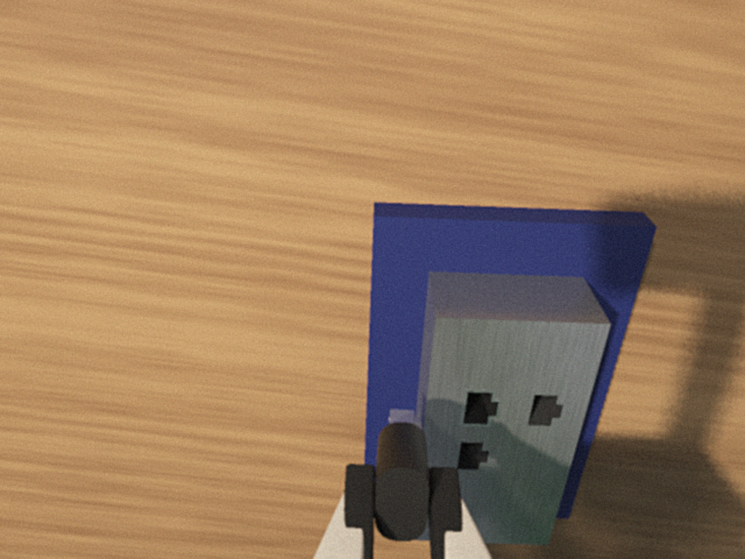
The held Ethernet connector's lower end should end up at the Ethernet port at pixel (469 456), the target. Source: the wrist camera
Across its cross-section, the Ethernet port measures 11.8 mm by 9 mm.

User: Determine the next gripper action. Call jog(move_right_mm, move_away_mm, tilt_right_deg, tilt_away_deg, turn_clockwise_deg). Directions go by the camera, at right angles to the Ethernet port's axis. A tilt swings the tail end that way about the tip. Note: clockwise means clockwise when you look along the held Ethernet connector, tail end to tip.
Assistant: jog(19.0, 24.9, -1, 19, 0)
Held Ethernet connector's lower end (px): [401, 429]
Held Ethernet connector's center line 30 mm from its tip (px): [401, 487]
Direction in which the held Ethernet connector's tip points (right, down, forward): [0.04, -0.19, 0.98]
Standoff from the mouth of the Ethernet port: 11.6 mm
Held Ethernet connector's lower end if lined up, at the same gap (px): [474, 486]
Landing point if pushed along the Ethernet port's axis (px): [400, 400]
